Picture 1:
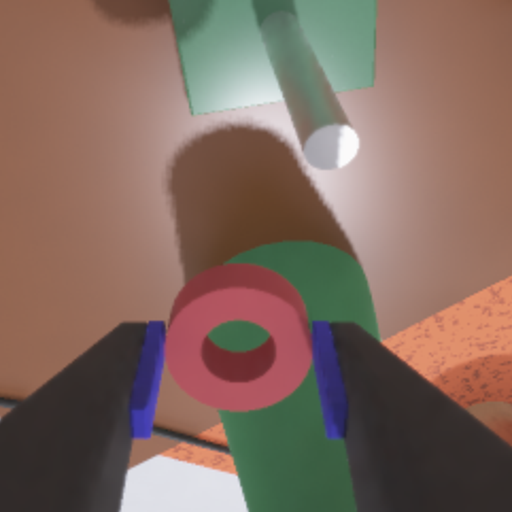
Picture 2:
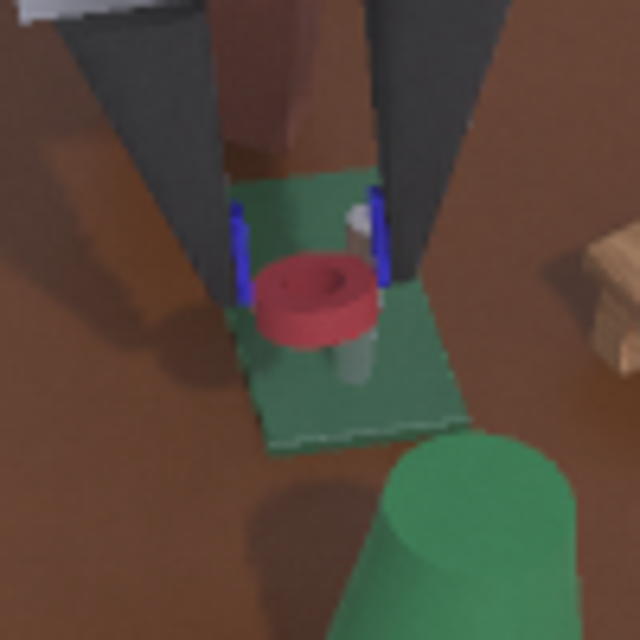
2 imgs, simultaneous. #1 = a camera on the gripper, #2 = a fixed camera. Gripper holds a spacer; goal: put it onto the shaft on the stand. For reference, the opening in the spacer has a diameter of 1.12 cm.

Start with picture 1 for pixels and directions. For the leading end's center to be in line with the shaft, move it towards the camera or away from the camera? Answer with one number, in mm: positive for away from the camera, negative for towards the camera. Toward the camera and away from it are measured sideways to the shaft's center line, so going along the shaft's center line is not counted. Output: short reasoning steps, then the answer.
Picture 1: leading end at [238, 322], shaft at [331, 148]
Picture 2: leading end at [317, 317], shaft at [368, 218]
Let g be the gap along the axis, d the offset away from picture 1's camera, and s the offset to the right in picture 1
s ≈ -19.6 mm
In picture 1 it looks 19.8 mm out along the axis: 0.63 g + 0.76 d + 0.15 s = 19.8
In picture 2 it looks -18.0 mm out along the axis: 0.73 g - 0.62 d + 0.29 s = -18.0
Solving: g = 5.0 mm, d = 25.8 mm
Final answer: -25.8
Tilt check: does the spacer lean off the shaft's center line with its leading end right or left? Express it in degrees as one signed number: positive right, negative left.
3
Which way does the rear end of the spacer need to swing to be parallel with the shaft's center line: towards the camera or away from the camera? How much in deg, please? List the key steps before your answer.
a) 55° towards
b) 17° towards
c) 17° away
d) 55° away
If it were straight, the spacer would be seen about 53° from end-on
It's seen about 36° from end-on
Its rear end leans 53 - 36 = 17° towards the camera, so its leading end points away from the camera
Final answer: c
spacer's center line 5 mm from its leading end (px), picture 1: [238, 342]
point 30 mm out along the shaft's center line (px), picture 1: [409, 328]
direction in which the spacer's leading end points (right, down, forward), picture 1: [0.00, -0.33, 0.94]
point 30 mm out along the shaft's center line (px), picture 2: [382, 92]
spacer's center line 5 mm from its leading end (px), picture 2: [315, 292]
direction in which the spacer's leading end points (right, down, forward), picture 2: [0.10, 0.79, 0.60]
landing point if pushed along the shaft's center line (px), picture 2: [315, 337]
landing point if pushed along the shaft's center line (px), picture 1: [235, 298]
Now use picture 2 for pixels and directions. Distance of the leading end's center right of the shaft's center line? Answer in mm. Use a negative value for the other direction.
-7.3
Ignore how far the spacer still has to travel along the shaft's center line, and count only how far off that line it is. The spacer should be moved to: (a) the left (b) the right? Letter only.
b
